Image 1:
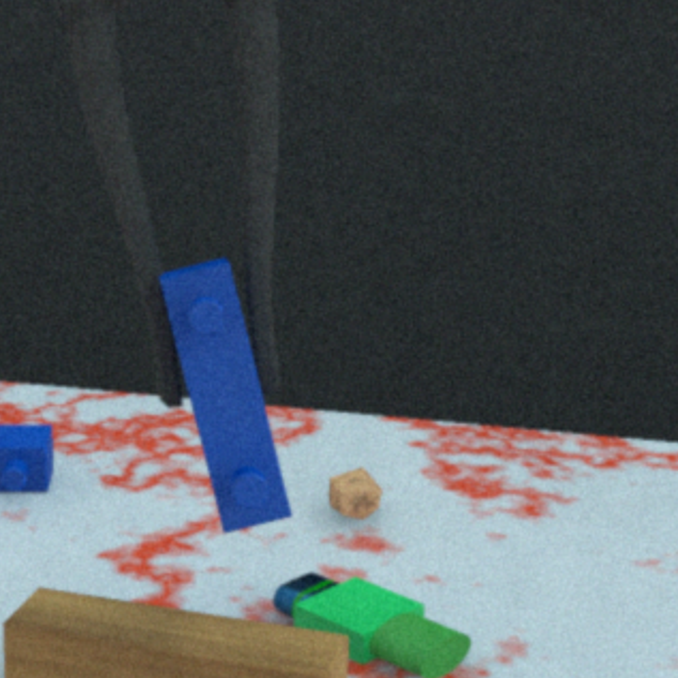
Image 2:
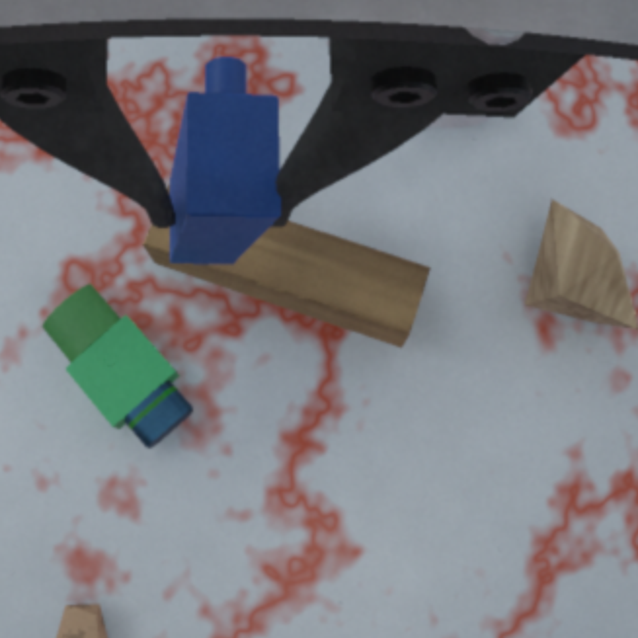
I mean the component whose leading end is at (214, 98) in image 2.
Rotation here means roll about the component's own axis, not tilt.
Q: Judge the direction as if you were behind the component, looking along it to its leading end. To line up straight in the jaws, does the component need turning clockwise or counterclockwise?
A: Counterclockwise
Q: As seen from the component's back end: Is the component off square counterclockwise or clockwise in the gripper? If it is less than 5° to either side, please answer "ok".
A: Clockwise
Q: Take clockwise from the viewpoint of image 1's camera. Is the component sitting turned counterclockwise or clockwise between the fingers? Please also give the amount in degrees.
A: 7° counterclockwise
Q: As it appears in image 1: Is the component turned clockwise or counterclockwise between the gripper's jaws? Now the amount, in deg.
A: 7° counterclockwise
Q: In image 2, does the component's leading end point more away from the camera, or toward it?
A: Away
